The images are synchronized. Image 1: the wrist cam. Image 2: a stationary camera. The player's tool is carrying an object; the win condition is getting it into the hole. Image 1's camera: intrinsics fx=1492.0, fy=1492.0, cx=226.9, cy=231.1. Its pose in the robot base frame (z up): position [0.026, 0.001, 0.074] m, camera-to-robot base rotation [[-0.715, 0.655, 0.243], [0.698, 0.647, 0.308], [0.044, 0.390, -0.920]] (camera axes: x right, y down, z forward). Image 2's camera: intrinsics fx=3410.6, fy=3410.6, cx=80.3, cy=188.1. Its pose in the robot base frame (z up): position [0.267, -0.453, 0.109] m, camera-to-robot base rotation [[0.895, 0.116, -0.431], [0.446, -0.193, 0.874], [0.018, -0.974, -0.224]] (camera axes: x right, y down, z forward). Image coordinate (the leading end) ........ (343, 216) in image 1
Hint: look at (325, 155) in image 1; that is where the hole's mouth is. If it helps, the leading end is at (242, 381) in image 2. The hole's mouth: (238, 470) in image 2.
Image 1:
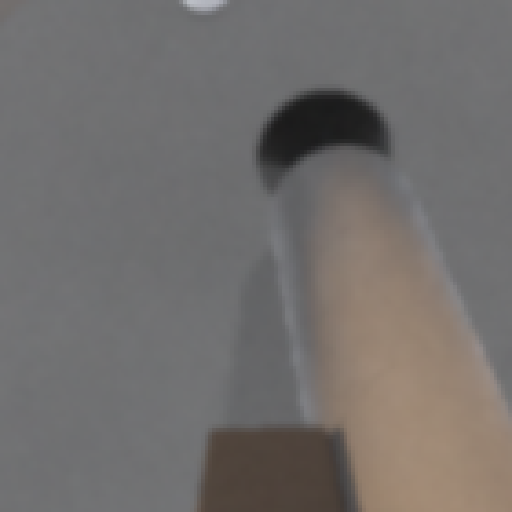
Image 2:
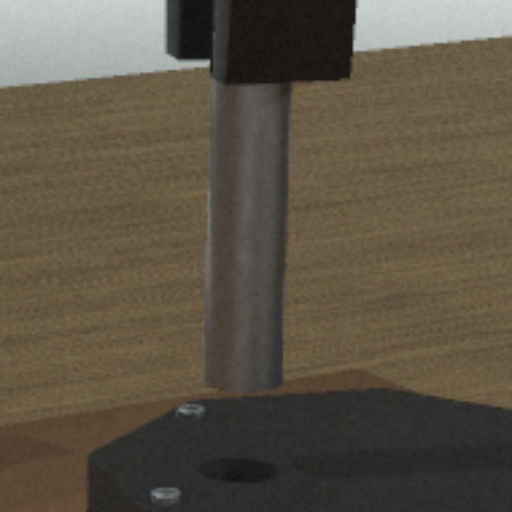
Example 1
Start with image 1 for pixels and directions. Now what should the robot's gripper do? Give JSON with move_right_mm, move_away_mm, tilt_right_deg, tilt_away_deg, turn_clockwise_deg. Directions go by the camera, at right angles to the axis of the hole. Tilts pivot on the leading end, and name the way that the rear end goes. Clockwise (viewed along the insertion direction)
{"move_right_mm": 0.1, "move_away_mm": -0.2, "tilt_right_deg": 0, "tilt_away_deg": 0, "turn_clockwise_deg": 0}

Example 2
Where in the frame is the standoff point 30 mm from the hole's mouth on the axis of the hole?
(364, 283)

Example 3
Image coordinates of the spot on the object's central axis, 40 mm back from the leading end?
(414, 452)

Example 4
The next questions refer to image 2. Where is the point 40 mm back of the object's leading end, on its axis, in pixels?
(249, 146)

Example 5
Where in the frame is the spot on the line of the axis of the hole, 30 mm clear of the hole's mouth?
(243, 296)

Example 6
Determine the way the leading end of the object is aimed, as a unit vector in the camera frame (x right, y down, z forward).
[-0.02, 0.97, 0.22]

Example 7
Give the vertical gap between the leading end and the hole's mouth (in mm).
15.3 mm

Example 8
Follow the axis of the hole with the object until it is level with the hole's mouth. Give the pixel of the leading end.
(239, 470)

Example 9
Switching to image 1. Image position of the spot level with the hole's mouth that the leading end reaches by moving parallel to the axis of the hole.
(325, 157)
